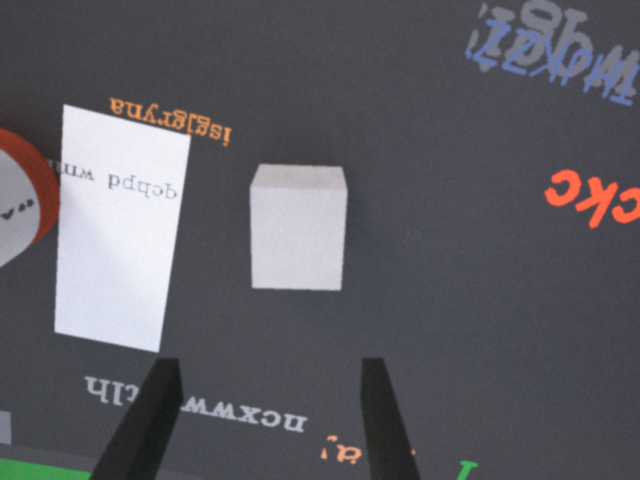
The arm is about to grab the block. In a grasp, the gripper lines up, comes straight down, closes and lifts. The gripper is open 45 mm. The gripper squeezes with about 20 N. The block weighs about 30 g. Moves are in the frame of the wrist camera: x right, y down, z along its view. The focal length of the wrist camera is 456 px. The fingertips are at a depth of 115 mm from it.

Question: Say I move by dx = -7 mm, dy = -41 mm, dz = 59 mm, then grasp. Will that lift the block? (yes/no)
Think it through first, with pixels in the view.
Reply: Open fingertips: (210, 222) and (329, 223)
Their height above the table: 8 mm
Way in: a finger hits the block at (333, 228).
Answer: no

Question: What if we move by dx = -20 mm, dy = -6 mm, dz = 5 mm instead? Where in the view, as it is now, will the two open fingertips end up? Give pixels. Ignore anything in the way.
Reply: (108, 350) and (281, 349)

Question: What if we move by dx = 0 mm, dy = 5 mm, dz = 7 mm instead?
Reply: (189, 390) and (358, 390)

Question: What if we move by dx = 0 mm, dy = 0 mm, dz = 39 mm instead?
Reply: (216, 344) and (350, 343)

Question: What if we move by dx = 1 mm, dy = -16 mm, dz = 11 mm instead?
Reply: (197, 308) and (361, 308)
